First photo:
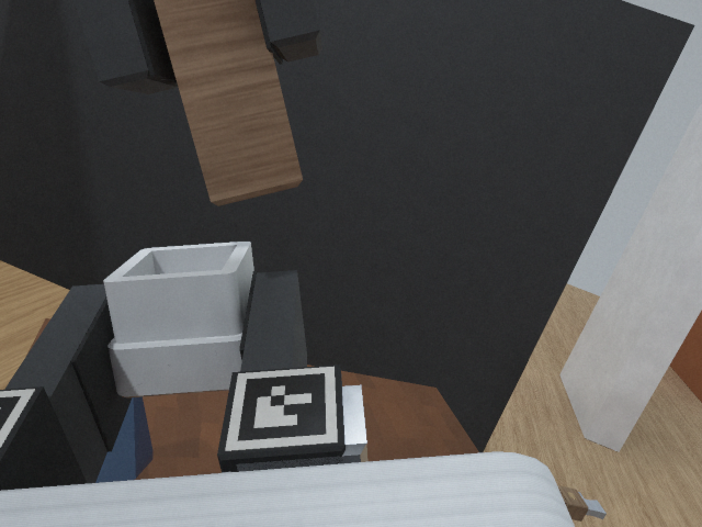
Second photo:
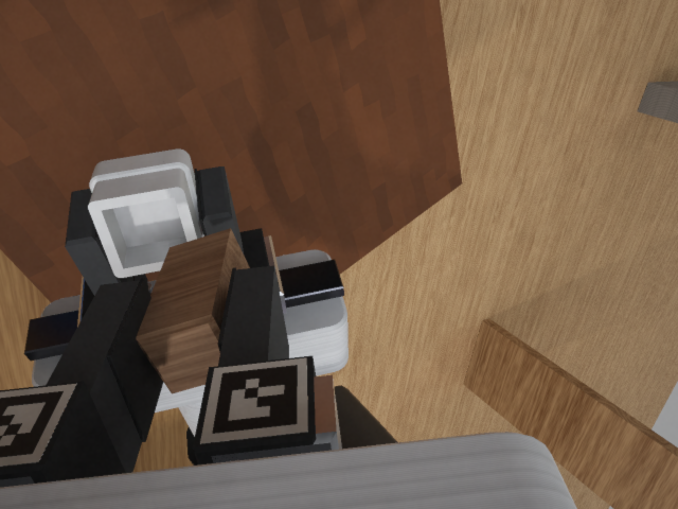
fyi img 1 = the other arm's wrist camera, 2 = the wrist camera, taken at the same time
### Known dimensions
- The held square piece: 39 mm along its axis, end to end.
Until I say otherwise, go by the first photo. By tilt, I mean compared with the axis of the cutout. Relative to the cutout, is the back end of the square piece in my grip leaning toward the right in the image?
No
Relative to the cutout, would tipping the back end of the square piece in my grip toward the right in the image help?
Yes
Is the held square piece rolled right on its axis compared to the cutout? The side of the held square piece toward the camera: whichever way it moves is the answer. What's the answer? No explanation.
yes
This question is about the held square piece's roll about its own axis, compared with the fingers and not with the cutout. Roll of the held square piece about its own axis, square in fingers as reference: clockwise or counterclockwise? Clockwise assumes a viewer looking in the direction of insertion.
counterclockwise
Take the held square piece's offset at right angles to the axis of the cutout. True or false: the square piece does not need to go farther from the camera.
False
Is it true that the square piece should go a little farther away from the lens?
Yes
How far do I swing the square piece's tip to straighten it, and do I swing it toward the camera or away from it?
5°, away from the camera
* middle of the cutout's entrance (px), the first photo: (184, 259)
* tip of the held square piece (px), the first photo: (255, 193)
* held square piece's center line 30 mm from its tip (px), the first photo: (213, 34)
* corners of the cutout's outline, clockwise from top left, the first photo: (121, 276), (151, 250), (237, 244), (221, 269)
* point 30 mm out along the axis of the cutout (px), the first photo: (161, 112)
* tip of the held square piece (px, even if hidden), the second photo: (214, 262)
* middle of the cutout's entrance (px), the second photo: (148, 234)
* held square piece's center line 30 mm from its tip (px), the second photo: (196, 333)
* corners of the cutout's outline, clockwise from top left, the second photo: (101, 210), (174, 197), (191, 255), (123, 268)
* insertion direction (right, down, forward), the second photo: [-0.22, -0.54, 0.81]
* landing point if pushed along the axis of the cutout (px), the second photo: (212, 236)
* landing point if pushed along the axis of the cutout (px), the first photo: (262, 259)
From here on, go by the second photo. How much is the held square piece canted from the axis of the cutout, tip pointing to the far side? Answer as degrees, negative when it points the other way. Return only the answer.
1
